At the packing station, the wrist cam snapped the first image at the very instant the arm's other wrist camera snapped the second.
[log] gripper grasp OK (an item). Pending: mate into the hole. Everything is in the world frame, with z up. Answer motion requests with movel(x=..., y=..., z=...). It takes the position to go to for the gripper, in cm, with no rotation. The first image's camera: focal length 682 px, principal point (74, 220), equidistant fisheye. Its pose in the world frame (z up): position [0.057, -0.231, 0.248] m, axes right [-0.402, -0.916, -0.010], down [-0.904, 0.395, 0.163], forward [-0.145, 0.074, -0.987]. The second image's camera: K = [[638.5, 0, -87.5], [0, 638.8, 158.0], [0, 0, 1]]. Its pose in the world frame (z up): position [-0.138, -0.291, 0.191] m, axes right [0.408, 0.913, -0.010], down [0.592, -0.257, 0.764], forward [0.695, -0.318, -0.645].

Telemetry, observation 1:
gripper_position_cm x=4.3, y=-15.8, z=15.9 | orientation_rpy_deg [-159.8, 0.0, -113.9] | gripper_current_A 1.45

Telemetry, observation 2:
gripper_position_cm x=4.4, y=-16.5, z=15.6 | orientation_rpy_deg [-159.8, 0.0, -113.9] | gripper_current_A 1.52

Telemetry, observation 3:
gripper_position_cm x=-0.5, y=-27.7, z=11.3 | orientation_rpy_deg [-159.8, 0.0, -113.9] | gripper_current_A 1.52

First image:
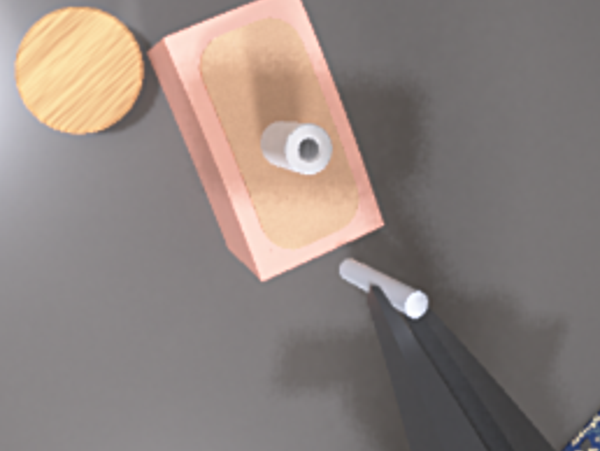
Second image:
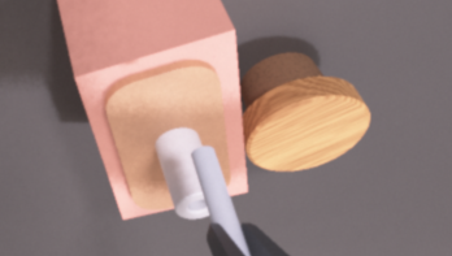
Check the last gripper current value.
1.52 A
